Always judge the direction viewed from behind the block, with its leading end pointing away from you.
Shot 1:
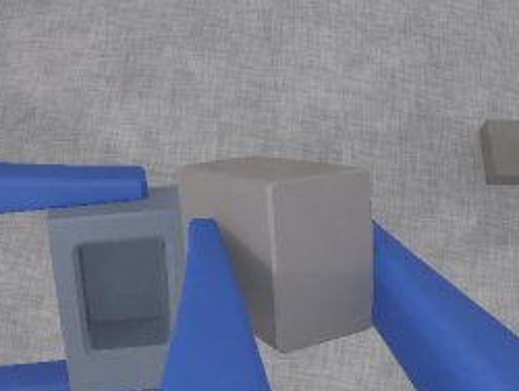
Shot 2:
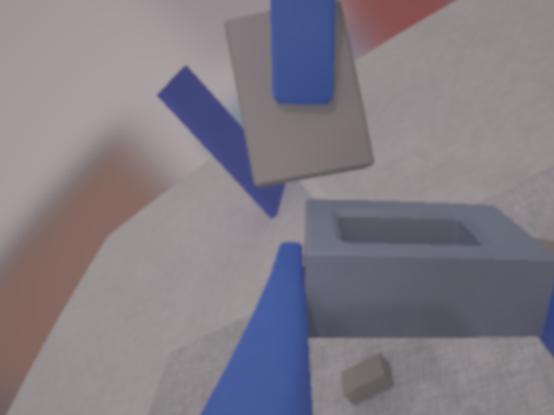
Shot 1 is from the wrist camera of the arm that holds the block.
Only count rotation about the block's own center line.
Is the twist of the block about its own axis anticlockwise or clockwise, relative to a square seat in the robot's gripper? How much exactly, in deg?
6° anticlockwise
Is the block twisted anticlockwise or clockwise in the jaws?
Anticlockwise
